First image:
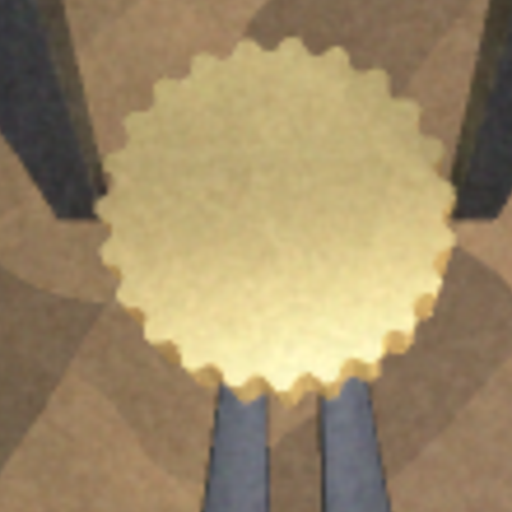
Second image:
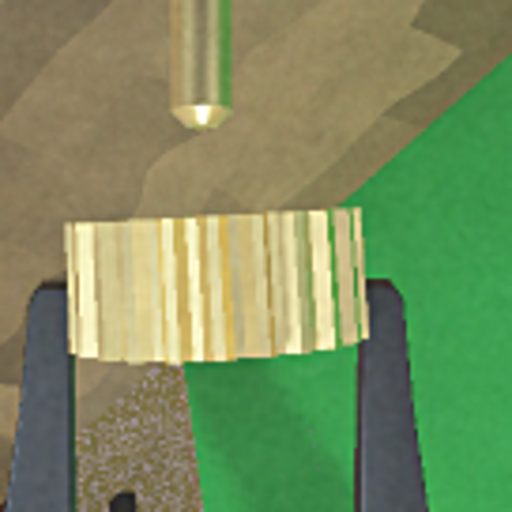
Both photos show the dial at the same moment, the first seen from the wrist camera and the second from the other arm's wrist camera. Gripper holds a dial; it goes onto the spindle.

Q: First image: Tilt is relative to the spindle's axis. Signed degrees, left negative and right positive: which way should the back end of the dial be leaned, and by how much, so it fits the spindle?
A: +3.2°
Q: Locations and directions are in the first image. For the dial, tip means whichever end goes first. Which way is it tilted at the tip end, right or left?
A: right
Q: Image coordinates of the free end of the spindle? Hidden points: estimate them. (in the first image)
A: (294, 304)
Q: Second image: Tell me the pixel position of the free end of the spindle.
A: (202, 125)
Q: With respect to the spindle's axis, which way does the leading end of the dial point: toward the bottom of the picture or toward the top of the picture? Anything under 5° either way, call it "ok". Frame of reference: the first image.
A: Down
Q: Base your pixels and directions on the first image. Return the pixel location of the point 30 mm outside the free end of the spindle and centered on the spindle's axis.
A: (299, 293)
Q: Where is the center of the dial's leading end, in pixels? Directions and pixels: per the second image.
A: (212, 216)
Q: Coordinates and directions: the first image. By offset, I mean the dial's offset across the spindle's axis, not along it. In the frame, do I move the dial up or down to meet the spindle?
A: down
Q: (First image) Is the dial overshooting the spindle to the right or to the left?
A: left
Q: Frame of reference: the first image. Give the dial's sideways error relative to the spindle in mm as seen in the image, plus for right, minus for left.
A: -1.3 mm
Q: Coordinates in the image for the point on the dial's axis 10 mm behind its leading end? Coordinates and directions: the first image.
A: (278, 223)
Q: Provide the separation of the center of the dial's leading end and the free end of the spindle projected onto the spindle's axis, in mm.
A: 9.6
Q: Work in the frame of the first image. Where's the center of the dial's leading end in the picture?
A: (283, 244)
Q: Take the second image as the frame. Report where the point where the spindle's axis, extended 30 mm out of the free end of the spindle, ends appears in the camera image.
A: (202, 395)
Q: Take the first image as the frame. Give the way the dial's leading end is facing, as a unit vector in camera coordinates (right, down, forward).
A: [0.02, 0.09, 1.00]
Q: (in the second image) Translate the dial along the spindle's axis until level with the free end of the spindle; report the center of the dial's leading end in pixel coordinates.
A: (212, 136)
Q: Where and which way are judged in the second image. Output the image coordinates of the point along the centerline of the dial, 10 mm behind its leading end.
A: (217, 301)
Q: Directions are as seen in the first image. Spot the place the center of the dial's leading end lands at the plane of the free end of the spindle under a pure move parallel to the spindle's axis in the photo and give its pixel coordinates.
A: (282, 251)
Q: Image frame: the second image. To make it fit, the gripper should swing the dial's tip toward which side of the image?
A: Right
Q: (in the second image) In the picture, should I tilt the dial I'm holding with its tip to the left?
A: No
